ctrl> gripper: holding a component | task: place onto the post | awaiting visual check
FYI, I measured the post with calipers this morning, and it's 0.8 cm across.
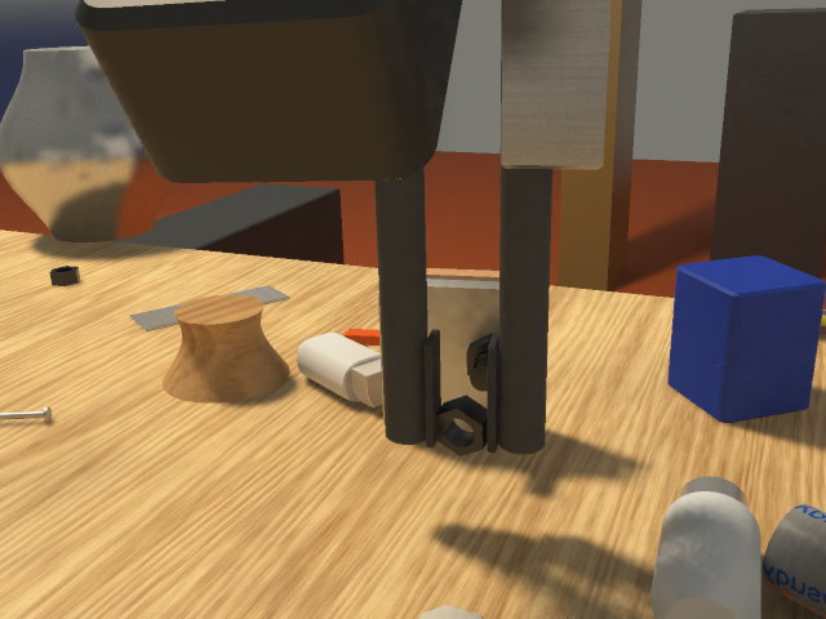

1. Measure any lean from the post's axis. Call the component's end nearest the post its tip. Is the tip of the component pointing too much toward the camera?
Yes

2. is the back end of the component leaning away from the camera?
yes

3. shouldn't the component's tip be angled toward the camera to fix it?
no

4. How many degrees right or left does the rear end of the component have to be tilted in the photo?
9° right.

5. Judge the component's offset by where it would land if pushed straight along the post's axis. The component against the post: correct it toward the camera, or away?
toward the camera

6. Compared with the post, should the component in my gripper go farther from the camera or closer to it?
It should go closer to the camera.
